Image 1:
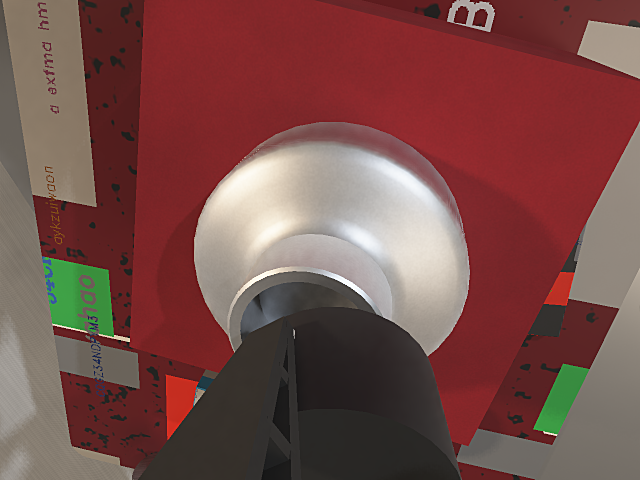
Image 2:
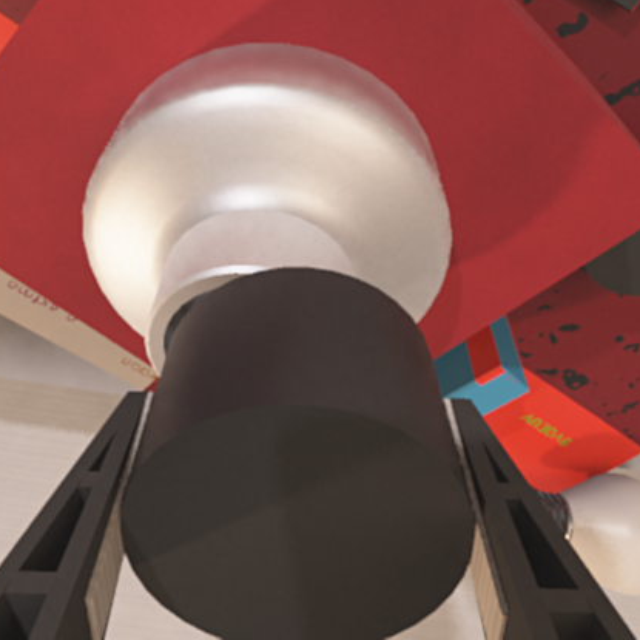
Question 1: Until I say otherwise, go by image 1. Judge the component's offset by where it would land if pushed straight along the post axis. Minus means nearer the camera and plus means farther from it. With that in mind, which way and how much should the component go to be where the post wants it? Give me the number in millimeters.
-4 mm
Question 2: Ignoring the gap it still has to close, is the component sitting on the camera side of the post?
No
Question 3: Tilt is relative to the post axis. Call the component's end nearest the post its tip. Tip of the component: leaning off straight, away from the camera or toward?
Away
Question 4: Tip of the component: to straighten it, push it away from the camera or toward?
Toward
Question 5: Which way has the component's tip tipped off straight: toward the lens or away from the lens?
Away from the lens, by 4°.
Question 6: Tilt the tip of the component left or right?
Right
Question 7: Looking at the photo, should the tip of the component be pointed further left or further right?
It should be pointed further right.
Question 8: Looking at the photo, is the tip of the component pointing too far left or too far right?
It's pointing too far left.
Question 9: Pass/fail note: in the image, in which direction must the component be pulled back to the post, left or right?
Left
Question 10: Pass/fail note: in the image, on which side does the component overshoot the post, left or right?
Right
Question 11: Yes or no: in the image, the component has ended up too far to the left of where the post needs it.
No
